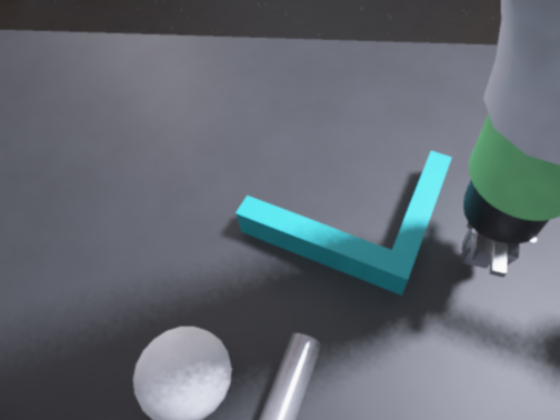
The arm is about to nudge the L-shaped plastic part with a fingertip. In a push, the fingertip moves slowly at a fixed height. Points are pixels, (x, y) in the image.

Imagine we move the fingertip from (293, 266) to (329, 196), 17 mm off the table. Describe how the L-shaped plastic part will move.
It slides, and turns clockwise by about 30° (seen from above).
